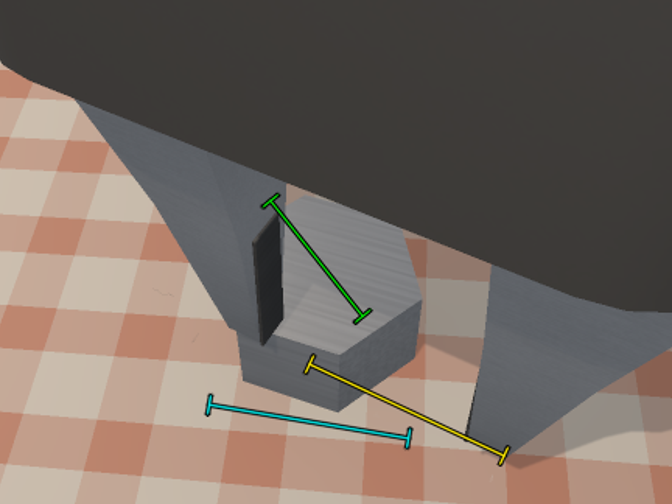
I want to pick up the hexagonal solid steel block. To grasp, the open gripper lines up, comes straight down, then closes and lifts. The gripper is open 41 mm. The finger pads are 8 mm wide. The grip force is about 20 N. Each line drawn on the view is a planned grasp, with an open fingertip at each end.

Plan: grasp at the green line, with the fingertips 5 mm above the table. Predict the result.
A finger hits the hexagonal solid steel block on the way in.
